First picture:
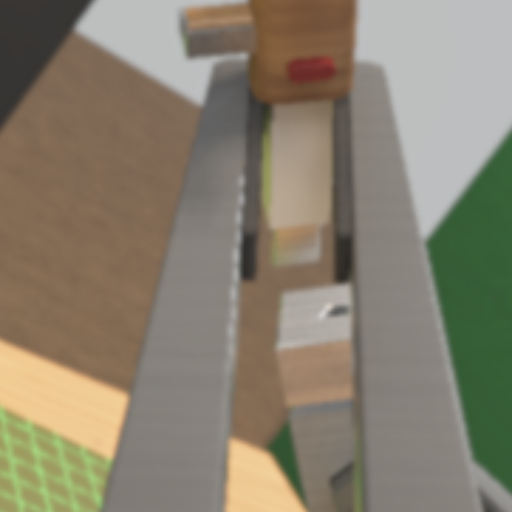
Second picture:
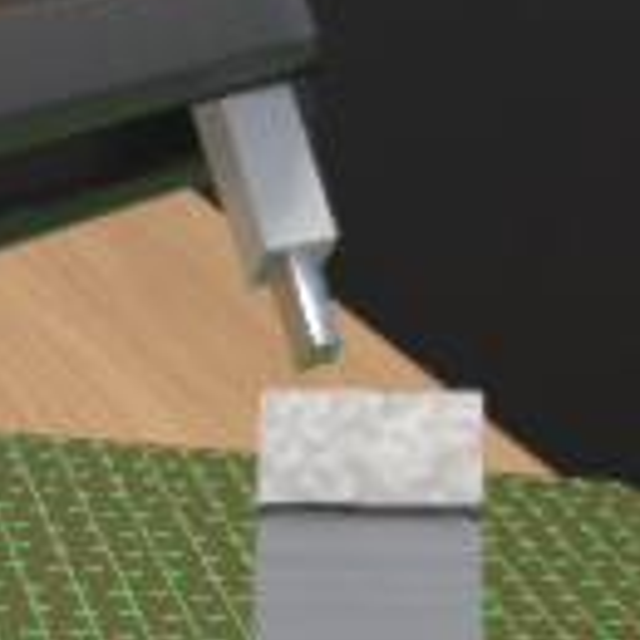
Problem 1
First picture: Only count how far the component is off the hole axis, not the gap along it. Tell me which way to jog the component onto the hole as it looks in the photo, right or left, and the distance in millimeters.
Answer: Right, 4.5 millimeters
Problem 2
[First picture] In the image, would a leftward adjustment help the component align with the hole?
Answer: No
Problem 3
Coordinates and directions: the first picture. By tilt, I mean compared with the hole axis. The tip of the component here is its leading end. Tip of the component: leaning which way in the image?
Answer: Left
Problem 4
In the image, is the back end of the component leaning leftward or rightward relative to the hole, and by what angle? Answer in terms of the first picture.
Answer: Rightward, 9°
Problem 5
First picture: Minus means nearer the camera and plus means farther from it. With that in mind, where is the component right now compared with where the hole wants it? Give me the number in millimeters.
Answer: -2.7 mm
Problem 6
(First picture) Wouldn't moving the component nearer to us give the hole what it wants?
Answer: No
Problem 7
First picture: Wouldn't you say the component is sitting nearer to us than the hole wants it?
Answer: Yes
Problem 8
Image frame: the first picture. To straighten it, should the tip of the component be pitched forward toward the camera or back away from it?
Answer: The tip should be pitched forward toward the camera.
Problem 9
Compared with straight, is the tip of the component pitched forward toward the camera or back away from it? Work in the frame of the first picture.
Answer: The tip is pitched back away from the camera.
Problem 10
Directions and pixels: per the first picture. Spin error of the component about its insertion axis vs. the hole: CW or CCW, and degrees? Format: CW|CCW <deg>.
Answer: CCW 12
